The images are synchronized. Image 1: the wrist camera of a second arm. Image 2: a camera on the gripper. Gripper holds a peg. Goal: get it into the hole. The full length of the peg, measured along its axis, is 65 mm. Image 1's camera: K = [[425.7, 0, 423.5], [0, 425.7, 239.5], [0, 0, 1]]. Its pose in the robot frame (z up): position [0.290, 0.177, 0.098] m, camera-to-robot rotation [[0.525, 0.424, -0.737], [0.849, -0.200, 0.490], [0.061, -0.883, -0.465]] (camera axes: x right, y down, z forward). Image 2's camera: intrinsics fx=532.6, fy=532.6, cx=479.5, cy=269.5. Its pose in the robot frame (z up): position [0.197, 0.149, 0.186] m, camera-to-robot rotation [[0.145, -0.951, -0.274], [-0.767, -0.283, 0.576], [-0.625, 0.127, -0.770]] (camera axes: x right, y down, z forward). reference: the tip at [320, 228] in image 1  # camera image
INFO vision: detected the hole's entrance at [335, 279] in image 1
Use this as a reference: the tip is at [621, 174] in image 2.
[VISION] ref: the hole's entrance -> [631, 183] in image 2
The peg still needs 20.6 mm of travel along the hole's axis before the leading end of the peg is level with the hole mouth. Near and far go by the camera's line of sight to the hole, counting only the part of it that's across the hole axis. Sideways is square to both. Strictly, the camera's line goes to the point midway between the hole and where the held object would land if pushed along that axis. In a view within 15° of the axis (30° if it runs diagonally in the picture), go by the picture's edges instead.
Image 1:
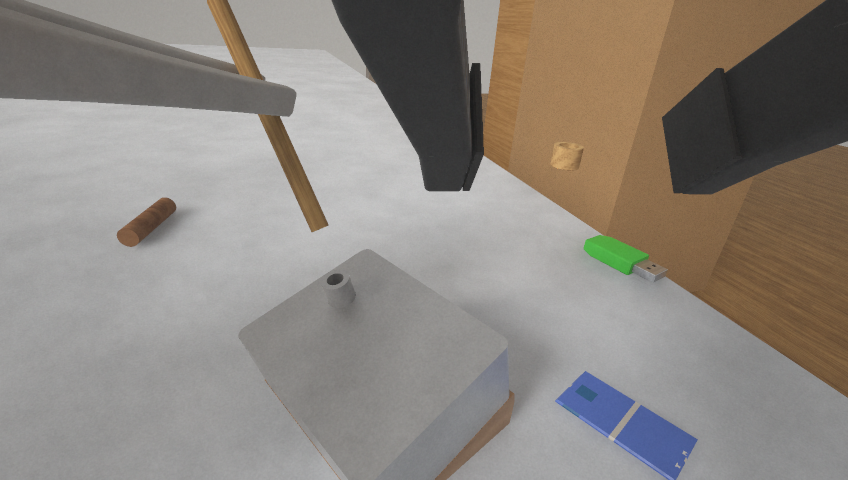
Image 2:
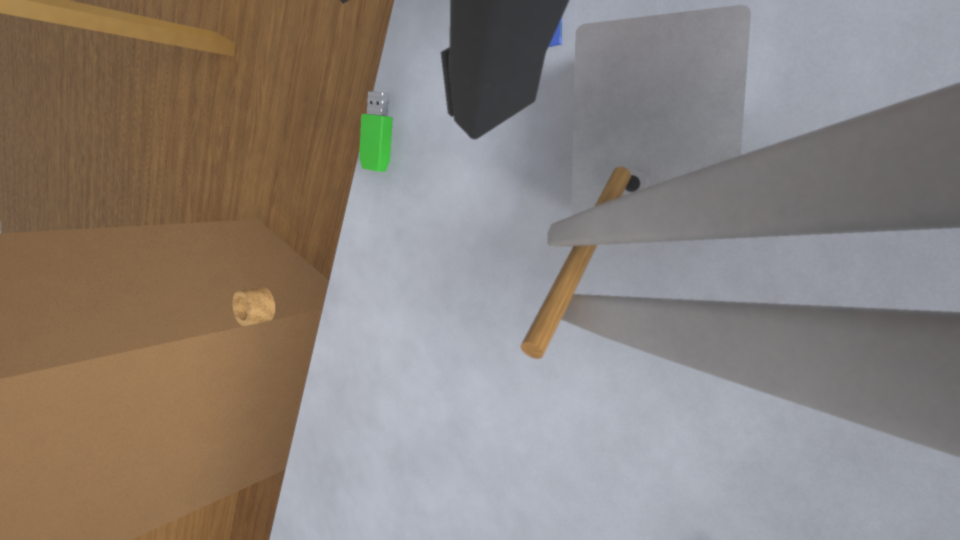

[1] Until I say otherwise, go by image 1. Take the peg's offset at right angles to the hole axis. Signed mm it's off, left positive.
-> -1.0 mm
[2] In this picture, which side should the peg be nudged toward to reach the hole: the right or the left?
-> It should be nudged toward the left.
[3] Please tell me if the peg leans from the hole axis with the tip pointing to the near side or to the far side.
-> near side
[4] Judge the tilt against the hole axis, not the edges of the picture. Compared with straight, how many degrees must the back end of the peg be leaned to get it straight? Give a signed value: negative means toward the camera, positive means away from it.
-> -34.7°
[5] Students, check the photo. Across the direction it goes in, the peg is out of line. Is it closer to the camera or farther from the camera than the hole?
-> Closer
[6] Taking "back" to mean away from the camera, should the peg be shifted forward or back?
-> back
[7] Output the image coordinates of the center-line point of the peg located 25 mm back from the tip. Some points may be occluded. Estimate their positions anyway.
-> [281, 143]
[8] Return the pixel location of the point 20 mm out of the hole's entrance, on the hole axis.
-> [315, 227]
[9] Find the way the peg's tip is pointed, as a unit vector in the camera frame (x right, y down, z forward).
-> [0.39, 0.91, 0.09]
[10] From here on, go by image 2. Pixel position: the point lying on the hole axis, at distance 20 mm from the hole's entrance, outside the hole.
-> [622, 183]
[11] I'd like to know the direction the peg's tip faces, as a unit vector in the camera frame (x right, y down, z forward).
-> [0.44, -0.66, 0.60]
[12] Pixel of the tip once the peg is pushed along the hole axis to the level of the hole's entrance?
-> [631, 175]
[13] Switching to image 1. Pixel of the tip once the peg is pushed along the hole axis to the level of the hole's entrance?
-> [339, 282]
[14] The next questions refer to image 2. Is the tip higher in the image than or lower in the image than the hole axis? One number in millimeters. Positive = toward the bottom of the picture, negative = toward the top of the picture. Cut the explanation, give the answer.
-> -2.5
